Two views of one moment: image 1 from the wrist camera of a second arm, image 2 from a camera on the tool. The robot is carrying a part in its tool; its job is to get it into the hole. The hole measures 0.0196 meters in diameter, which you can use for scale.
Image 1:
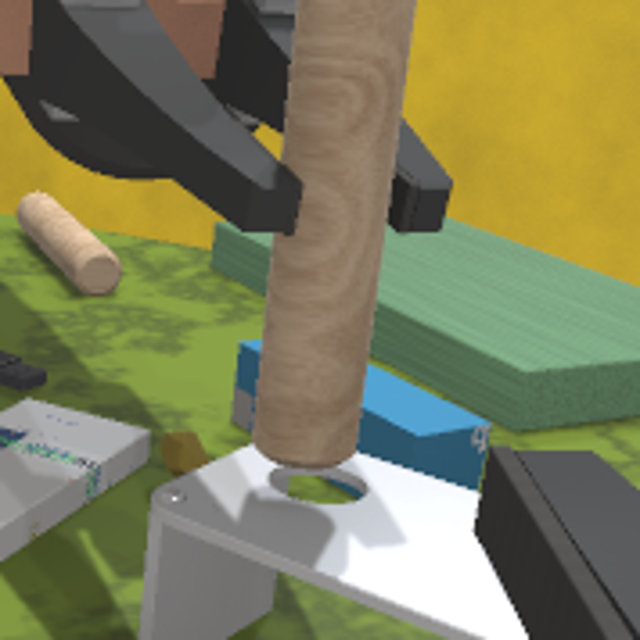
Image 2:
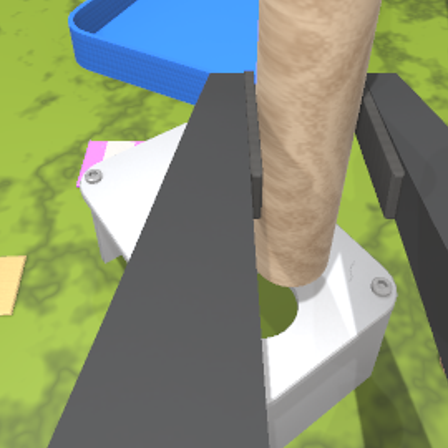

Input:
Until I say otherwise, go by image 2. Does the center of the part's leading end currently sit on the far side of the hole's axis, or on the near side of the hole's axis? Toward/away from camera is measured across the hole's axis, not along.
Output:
Far side
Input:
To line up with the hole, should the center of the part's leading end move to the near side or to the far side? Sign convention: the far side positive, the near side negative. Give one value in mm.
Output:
-7.5
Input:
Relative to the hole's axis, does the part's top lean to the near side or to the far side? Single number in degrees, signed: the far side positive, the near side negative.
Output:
-3
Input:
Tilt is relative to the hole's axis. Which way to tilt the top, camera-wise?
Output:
Away from the camera.
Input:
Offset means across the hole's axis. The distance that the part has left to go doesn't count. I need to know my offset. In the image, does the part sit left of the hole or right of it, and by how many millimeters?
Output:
Right of it, 6.3 mm
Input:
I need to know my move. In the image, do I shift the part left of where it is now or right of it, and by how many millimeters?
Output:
Left of it, 6.3 mm
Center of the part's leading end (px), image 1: [302, 455]
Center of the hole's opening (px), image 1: [317, 483]
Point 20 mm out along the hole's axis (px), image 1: [331, 387]
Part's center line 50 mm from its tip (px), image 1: [334, 183]
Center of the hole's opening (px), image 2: [258, 300]
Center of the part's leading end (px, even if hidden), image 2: [288, 255]
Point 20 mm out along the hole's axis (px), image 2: [261, 250]
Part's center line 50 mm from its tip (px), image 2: [306, 105]
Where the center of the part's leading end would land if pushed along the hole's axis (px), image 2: [286, 277]
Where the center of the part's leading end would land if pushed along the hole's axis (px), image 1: [296, 499]
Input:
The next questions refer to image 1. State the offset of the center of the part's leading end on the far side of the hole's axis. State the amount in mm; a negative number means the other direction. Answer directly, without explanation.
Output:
-9.1
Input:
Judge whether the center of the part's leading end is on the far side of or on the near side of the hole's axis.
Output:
Near side
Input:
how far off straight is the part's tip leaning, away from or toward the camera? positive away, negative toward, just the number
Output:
-3°
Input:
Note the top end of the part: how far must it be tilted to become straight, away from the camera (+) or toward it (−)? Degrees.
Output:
-3°
